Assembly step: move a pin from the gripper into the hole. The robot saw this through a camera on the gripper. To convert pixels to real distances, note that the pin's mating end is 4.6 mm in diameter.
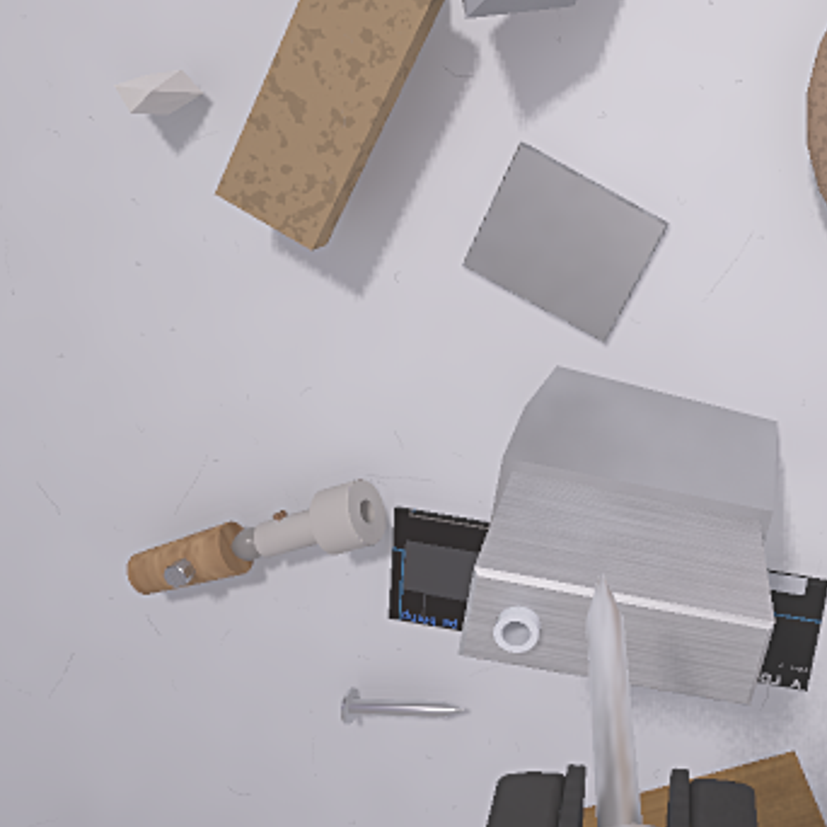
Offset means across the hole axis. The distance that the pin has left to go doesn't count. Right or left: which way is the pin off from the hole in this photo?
It's off to the right.
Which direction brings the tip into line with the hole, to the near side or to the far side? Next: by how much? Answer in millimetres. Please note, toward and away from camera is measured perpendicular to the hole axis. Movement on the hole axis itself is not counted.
35 mm to the far side
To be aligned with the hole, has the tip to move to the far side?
Yes
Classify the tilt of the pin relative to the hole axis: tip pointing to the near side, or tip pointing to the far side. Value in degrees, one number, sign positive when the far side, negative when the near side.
-18
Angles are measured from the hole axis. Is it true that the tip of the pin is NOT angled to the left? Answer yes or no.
no
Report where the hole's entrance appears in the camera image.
(515, 633)
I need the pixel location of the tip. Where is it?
(601, 575)
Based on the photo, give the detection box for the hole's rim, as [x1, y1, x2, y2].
[501, 621, 530, 646]
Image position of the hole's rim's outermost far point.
(513, 645)
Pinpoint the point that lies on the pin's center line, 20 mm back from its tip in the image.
(612, 718)
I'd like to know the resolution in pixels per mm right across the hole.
5.9
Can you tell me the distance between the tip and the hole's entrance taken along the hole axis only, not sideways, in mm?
33
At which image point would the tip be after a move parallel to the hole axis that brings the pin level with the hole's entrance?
(618, 464)
